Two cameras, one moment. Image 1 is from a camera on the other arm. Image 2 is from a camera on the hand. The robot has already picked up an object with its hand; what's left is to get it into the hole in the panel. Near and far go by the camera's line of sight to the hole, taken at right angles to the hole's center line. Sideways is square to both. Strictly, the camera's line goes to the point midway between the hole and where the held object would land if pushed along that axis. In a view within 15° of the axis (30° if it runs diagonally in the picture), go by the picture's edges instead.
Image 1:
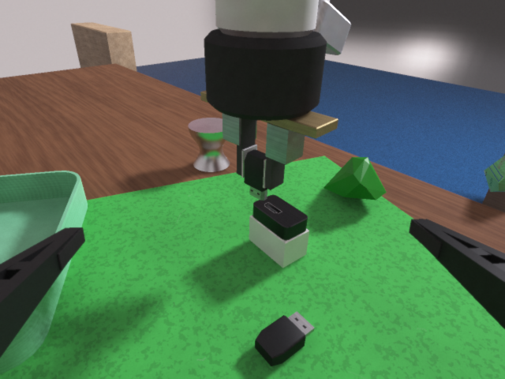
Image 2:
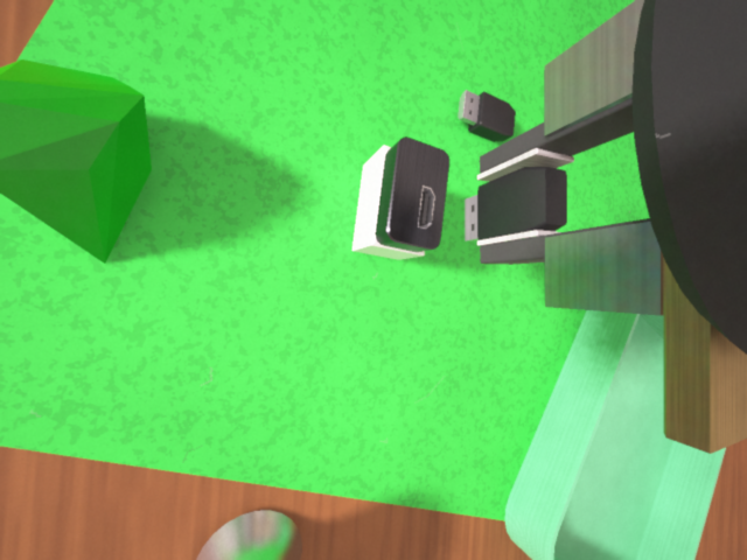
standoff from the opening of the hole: 11.5 mm

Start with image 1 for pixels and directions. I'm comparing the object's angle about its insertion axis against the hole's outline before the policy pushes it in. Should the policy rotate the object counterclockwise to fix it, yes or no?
No.

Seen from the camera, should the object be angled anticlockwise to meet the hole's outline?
No
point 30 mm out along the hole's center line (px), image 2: [486, 183]
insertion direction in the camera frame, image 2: [-0.39, 0.00, 0.92]
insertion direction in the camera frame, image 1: [-0.02, 0.86, 0.52]
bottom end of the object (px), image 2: [469, 220]
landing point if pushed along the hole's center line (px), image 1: [256, 210]
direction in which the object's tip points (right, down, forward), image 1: [-0.02, 0.86, 0.52]
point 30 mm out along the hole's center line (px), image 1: [274, 170]

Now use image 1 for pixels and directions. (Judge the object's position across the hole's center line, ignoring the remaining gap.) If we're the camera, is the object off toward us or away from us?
toward us
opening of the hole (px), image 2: [426, 208]
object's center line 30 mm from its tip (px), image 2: [549, 198]
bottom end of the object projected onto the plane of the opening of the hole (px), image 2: [449, 226]
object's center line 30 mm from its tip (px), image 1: [258, 156]
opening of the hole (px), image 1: [272, 208]
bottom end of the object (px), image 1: [257, 196]

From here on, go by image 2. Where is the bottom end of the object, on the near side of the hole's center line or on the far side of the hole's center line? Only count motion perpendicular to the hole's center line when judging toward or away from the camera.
far side

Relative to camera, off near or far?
Far
